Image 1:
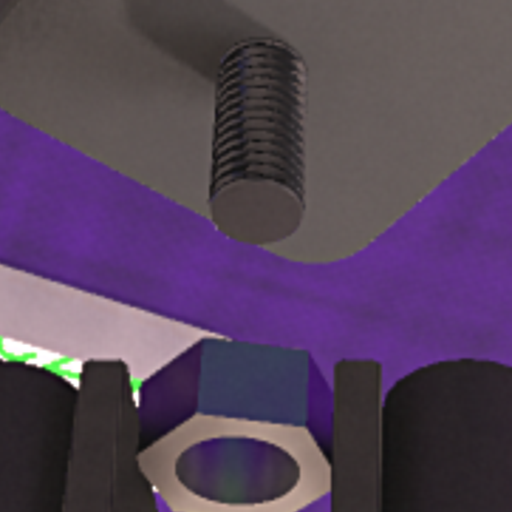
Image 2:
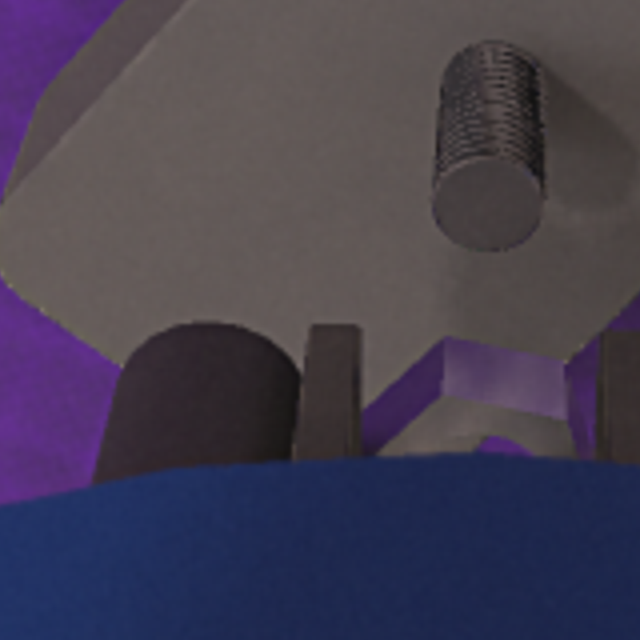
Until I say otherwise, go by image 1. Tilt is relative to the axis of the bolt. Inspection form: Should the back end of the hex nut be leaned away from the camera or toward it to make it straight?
The back end should be leaned 3° toward the camera.
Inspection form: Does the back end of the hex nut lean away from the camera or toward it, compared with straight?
The back end leans 3° away from the camera.
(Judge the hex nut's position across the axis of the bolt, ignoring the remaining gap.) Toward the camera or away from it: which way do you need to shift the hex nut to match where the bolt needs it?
Away
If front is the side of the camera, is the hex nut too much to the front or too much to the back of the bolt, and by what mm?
Too much to the front, 3 mm.
